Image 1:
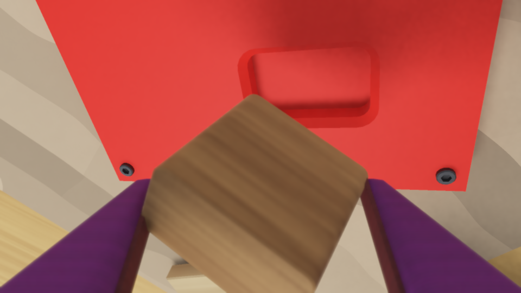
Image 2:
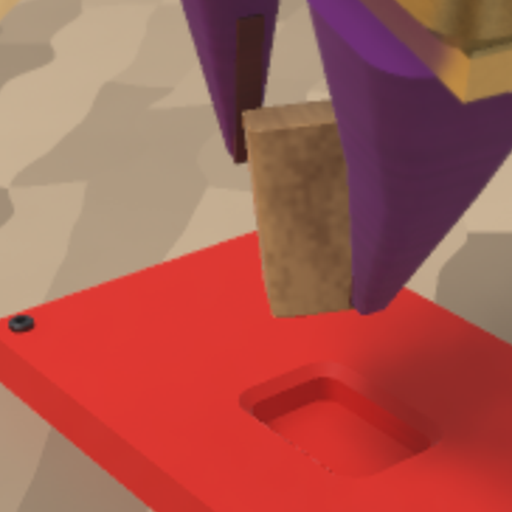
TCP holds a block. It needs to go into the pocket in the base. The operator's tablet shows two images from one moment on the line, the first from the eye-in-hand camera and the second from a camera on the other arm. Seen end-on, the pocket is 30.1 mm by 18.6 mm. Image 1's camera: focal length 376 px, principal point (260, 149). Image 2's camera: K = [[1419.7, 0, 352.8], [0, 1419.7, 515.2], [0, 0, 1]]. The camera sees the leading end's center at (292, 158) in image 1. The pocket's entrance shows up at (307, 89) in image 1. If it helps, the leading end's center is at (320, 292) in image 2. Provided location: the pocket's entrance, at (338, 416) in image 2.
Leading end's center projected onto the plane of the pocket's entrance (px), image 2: (323, 422)
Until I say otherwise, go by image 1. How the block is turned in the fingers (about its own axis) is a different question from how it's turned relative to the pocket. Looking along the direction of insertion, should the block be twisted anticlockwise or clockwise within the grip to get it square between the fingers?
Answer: anticlockwise
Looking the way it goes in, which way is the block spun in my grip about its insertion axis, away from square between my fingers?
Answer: Clockwise
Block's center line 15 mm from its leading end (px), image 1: (257, 202)
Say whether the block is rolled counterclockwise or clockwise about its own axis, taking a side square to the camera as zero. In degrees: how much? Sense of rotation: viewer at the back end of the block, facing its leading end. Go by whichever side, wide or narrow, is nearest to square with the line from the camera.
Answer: Counterclockwise, 5°
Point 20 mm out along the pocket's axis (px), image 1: (294, 132)
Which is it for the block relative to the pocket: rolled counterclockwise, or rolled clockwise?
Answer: Clockwise
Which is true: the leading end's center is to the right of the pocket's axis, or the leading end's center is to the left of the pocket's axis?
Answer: Right
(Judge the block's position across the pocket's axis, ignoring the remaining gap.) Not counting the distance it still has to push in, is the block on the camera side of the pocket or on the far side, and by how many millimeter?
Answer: On the far side, 3.2 mm.
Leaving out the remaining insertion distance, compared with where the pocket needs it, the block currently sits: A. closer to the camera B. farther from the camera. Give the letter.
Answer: B
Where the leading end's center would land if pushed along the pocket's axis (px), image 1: (307, 101)
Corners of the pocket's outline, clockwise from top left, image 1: (242, 57), (370, 48), (370, 120), (255, 122)
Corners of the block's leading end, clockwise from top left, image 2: (263, 279), (361, 267), (383, 306), (273, 320)
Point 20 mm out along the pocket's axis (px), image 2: (337, 310)
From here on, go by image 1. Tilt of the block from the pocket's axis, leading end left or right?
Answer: Right
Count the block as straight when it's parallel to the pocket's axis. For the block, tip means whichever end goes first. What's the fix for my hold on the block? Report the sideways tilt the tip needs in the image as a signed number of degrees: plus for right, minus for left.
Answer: -15°
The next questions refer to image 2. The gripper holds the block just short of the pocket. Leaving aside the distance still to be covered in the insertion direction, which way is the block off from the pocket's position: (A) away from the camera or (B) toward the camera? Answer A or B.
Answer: B
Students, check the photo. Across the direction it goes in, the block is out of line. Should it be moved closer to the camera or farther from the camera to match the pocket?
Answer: Farther
